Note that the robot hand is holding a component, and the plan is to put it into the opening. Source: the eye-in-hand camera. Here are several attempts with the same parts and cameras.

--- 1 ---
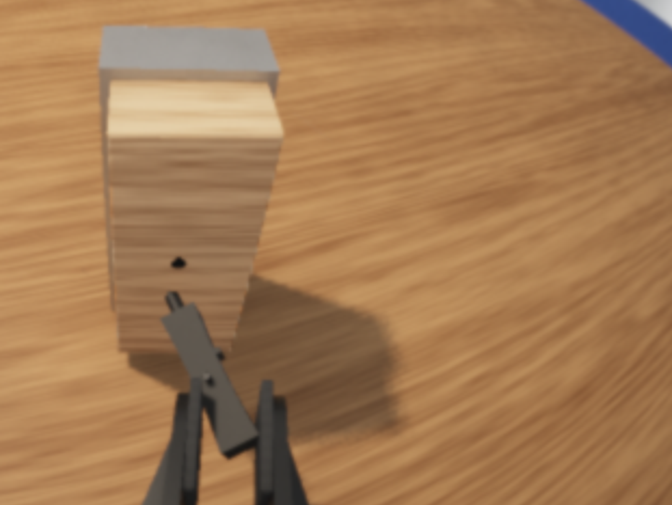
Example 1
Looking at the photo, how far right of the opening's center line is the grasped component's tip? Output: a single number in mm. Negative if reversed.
-2.2
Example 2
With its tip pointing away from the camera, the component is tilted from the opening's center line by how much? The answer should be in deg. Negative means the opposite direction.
-0.9
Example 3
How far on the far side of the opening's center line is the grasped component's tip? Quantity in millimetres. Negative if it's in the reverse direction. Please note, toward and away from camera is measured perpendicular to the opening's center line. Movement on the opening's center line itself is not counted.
2.1
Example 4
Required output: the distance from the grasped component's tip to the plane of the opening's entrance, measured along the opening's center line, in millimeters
7.9

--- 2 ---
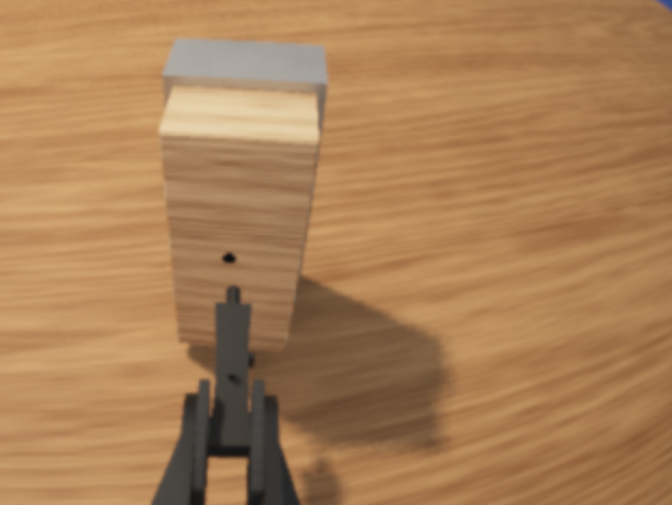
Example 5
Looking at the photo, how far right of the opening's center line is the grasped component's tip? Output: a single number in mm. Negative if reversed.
2.1
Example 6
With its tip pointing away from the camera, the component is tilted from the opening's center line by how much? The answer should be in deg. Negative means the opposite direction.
-1.3
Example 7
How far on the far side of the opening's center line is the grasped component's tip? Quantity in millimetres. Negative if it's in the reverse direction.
-4.8
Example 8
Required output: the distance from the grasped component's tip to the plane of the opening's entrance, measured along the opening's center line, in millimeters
13.7

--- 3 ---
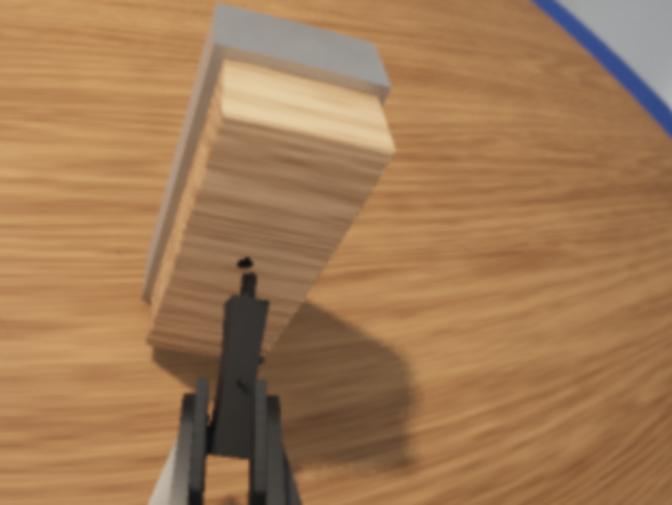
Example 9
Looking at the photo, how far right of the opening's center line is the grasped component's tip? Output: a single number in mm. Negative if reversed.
1.1
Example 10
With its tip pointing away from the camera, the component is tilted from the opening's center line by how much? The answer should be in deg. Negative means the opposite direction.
-17.2
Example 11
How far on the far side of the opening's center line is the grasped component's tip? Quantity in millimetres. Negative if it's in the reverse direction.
-0.2
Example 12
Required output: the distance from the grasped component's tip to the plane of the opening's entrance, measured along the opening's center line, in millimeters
3.5

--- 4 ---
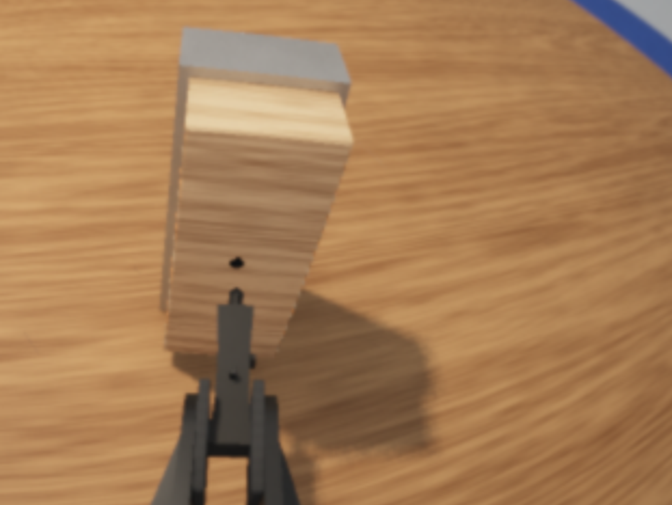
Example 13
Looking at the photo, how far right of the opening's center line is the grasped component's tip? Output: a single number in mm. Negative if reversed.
-0.2
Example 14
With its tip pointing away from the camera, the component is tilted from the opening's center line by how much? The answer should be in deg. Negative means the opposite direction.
0.9
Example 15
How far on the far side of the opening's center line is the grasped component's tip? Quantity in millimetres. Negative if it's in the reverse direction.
2.1
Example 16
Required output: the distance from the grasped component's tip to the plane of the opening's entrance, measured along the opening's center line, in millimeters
7.7

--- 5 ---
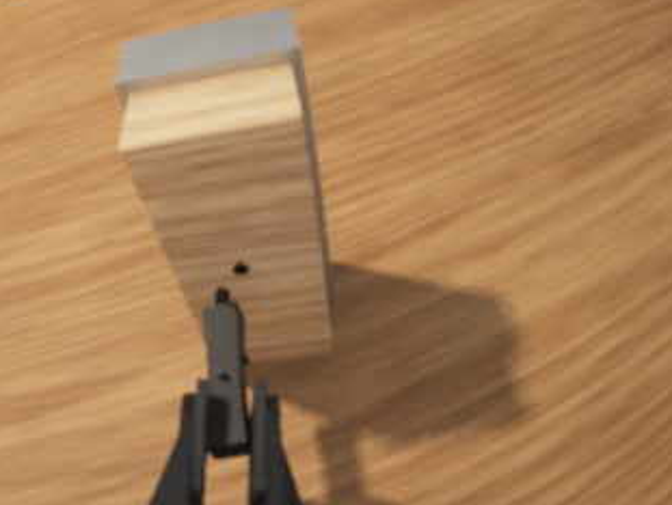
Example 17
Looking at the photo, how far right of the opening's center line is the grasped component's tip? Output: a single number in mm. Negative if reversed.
-4.5
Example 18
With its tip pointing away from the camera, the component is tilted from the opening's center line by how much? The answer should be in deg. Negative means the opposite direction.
1.0
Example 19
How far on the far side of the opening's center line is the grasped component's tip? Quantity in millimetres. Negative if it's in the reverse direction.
8.5
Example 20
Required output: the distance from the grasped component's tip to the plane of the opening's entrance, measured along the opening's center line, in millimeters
0.2
